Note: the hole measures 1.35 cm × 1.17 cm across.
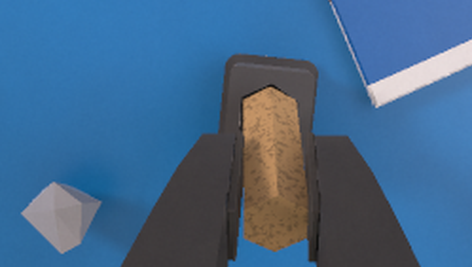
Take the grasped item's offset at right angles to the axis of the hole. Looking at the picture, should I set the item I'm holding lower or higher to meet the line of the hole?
lower
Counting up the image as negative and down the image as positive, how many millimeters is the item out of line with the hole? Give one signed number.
-1.4 mm
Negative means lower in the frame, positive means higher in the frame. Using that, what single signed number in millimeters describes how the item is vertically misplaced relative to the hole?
+1.4 mm
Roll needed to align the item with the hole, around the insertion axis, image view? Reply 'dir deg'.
cw 5
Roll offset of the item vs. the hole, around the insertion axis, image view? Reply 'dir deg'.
ccw 5
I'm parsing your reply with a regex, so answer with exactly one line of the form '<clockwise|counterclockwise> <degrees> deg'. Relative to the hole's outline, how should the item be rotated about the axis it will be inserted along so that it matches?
clockwise 5 deg
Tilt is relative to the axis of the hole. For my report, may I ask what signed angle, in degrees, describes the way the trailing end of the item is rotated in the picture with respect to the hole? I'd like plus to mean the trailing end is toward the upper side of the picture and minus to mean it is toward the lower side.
-25°
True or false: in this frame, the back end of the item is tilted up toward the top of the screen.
False
